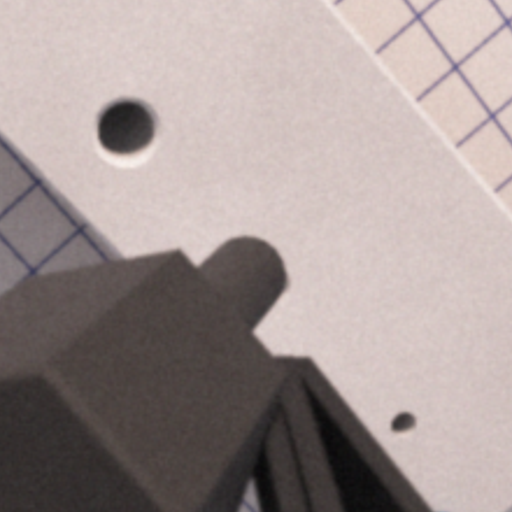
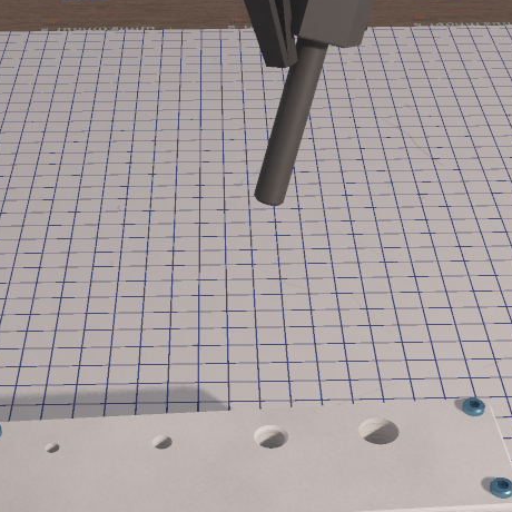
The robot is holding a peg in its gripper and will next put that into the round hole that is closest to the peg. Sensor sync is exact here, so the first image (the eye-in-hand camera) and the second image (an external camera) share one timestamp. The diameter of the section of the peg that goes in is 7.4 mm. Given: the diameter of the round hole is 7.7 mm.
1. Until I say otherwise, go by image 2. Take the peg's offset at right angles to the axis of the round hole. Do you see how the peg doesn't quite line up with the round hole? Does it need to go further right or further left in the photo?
It needs to go further right.
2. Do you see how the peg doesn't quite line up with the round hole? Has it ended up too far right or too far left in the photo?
It's ended up too far left.
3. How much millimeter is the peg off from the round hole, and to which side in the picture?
1.4 mm to the left
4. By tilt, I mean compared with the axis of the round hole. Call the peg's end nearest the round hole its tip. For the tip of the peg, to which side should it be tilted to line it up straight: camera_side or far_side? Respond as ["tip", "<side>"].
["tip", "far_side"]
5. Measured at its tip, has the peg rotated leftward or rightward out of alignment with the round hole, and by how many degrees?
Leftward, 15°
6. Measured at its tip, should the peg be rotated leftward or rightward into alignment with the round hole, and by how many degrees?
Rightward, 15°
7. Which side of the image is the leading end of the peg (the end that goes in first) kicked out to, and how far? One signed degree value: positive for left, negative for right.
15°
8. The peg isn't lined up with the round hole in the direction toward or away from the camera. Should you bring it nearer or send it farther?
Farther
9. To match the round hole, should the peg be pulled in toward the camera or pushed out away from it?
Pushed out
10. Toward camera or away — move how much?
3.0 mm away from the camera.
